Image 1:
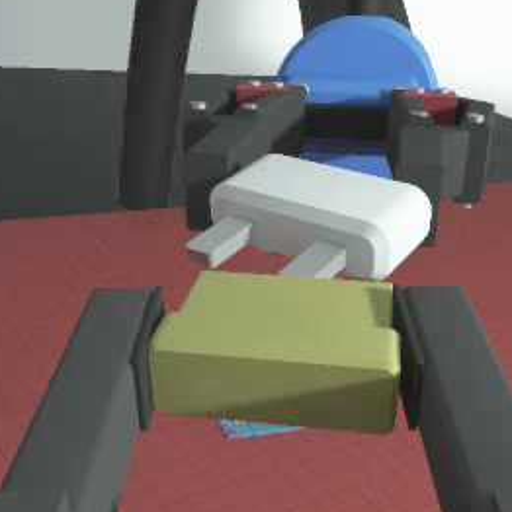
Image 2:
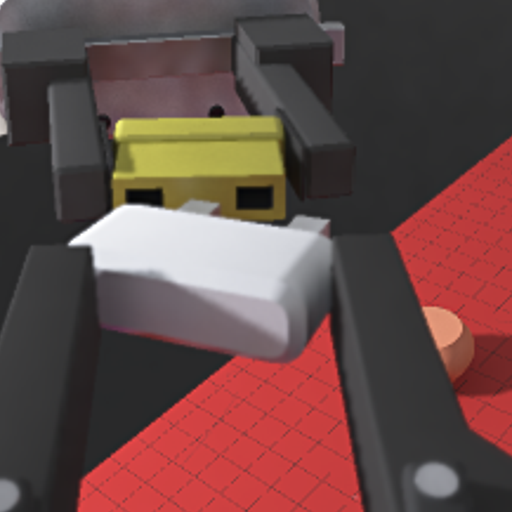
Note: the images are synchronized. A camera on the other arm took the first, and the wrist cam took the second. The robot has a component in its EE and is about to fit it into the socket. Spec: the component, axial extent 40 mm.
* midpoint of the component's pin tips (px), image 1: x=243, y=272
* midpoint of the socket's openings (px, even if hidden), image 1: x=294, y=301
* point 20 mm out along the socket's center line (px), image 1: x=308, y=255
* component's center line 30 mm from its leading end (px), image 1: x=322, y=210
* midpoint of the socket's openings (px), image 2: x=199, y=199
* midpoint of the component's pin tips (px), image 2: x=259, y=218
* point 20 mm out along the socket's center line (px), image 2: x=199, y=248
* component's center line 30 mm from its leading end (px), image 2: x=193, y=282
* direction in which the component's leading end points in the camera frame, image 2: [0.38, -0.26, 0.89]
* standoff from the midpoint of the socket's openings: 9.6 mm
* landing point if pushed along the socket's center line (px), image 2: x=256, y=195
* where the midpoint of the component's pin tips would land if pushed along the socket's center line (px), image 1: x=232, y=295
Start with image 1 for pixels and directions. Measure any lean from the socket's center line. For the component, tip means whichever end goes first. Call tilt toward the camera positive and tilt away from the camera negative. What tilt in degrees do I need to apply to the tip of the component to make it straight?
+14°
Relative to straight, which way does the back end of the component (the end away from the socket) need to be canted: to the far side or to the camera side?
Far side
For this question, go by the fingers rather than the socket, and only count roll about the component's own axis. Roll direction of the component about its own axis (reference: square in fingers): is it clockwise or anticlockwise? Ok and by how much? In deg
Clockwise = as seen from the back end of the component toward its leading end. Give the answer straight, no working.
clockwise, 1 degree
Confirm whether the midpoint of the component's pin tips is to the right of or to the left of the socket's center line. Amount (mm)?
left, 11.0 mm
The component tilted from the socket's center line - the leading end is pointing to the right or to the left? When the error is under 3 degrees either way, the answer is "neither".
left
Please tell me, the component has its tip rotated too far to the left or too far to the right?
Too far to the left.
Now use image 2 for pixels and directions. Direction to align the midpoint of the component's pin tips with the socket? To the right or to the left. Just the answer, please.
left
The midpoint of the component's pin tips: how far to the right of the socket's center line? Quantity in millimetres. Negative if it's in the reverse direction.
11.4
